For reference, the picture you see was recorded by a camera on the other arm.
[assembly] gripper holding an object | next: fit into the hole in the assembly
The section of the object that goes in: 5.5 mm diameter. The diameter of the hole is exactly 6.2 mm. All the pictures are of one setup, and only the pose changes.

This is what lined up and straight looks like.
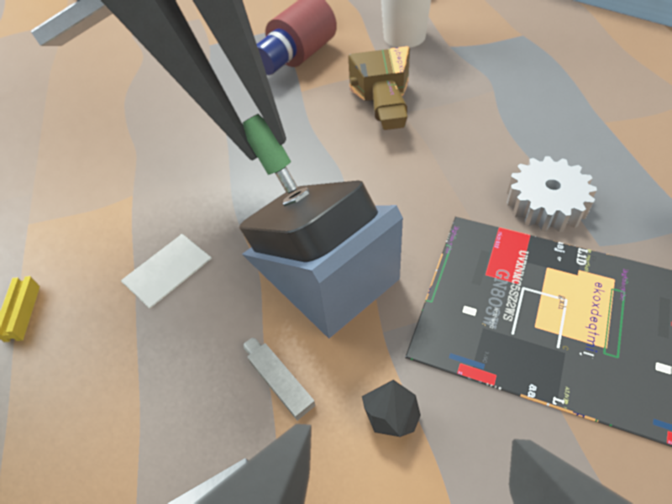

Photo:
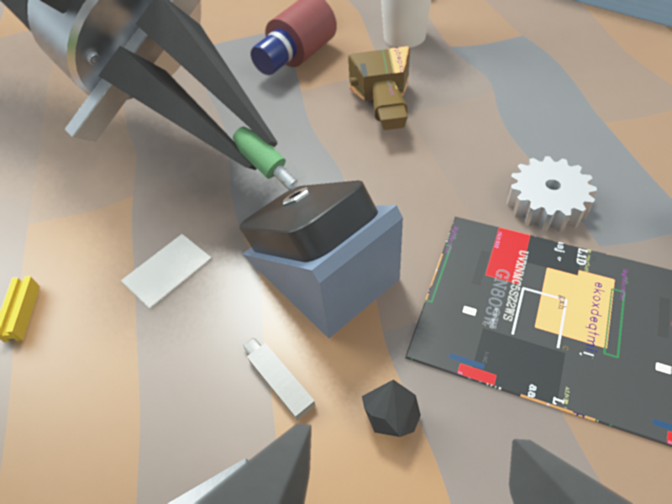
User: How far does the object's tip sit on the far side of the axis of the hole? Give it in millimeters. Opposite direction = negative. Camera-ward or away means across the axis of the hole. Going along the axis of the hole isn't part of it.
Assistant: -1
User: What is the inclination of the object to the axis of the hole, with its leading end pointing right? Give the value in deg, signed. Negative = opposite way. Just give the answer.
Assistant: 16

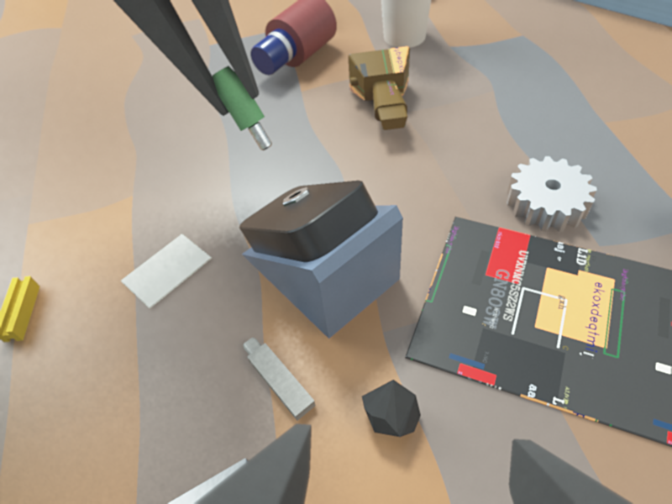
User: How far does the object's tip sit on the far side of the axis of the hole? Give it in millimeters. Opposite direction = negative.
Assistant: -1
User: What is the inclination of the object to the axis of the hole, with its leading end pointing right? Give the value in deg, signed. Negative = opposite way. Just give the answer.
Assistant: 1

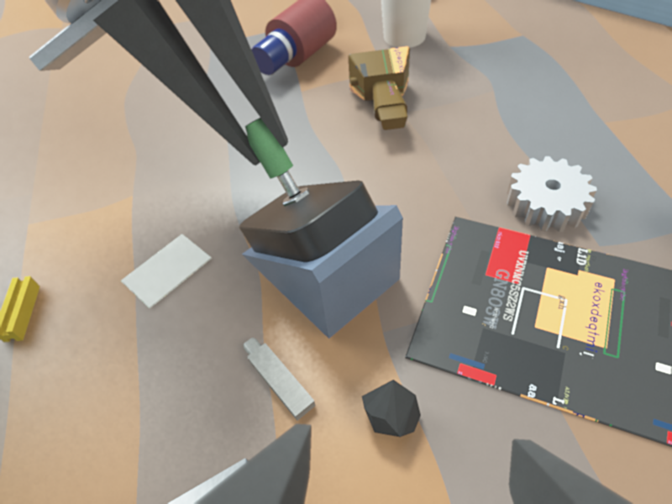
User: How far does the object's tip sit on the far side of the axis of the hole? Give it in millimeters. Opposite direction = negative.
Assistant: 0
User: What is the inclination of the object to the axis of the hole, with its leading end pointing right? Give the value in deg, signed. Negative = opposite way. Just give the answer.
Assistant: 0

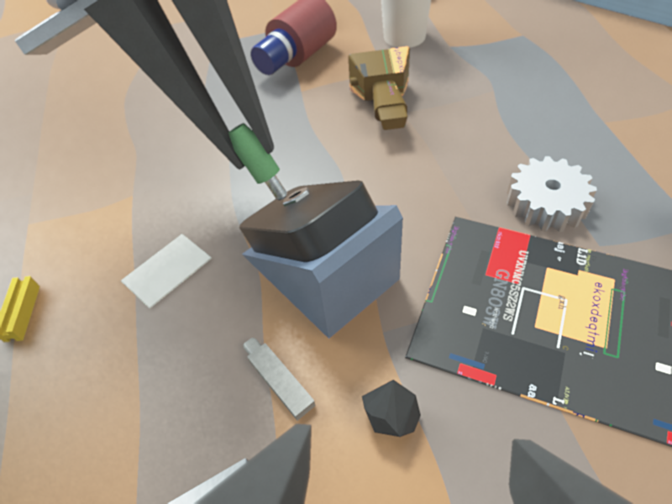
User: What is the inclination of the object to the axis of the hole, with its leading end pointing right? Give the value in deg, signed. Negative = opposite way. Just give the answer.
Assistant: 3

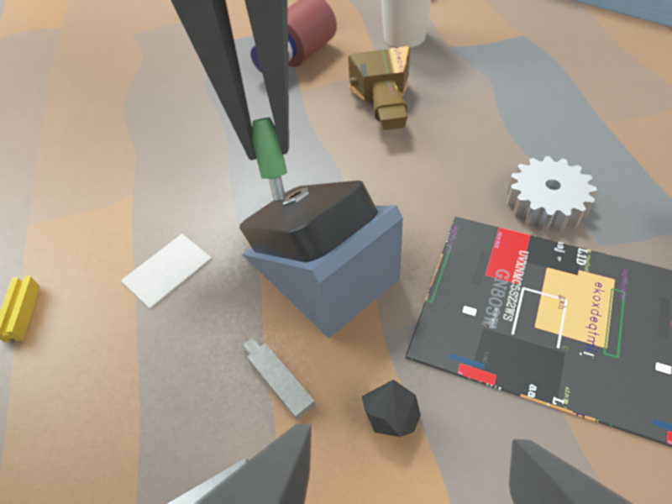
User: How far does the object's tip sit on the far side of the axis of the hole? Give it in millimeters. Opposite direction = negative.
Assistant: 2
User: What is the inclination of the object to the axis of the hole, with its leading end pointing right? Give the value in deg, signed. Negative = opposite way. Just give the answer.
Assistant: -17

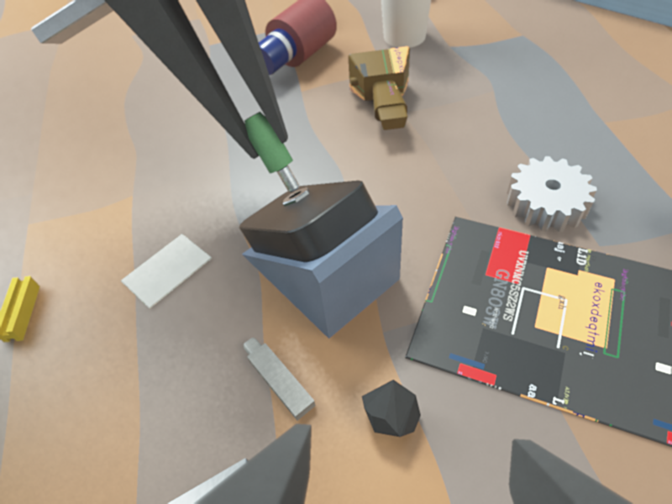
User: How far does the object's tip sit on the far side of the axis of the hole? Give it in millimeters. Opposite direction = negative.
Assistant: -1
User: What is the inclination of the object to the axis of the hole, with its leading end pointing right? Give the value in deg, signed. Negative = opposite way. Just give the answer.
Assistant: 0

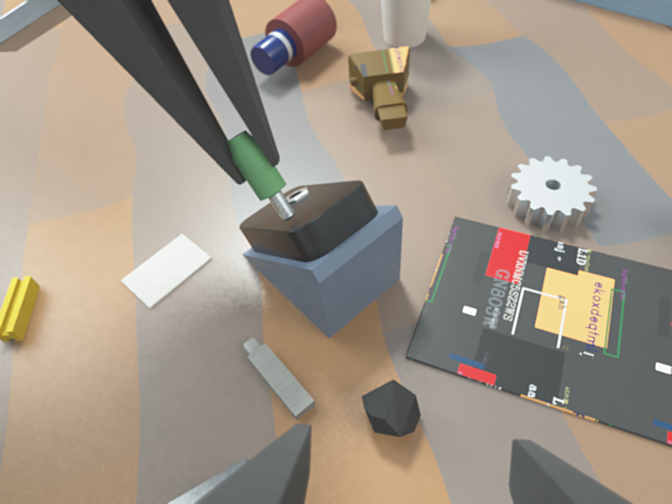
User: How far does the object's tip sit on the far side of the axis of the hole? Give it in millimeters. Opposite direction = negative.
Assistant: -32
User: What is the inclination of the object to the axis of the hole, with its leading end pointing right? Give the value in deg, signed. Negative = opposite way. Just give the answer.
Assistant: 2
